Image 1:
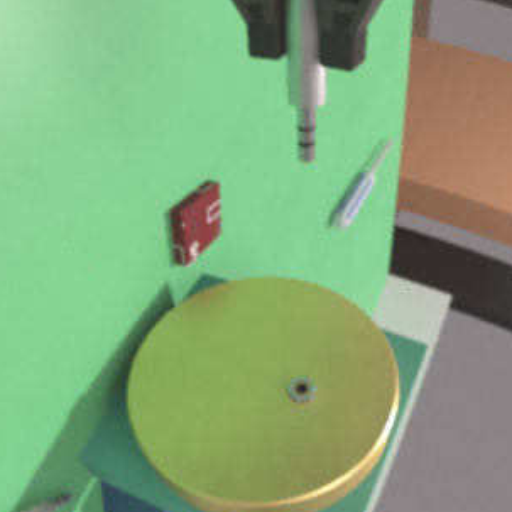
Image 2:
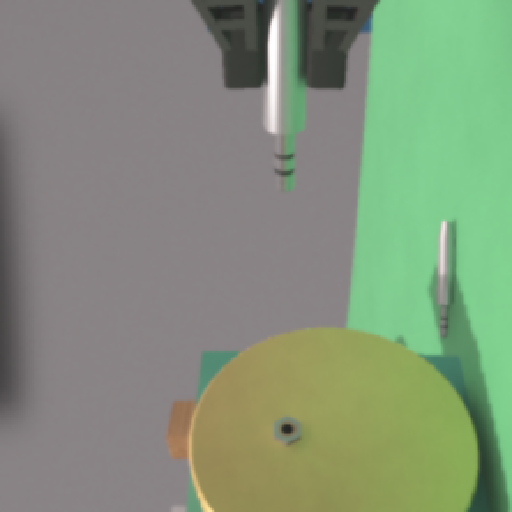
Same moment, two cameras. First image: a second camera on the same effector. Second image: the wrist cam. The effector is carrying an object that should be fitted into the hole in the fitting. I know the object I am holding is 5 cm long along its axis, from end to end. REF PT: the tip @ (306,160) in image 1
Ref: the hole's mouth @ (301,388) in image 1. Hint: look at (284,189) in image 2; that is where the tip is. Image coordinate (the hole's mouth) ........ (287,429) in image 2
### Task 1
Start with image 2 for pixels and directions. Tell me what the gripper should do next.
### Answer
Move the object 1.2 mm right. Then slide it straight in.
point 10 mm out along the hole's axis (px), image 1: (301,371)
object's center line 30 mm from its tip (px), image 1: (306,22)
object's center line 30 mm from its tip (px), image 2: (284,44)
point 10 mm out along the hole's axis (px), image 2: (287,411)
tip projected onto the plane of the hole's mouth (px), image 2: (283,429)
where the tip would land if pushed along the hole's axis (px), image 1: (305,389)
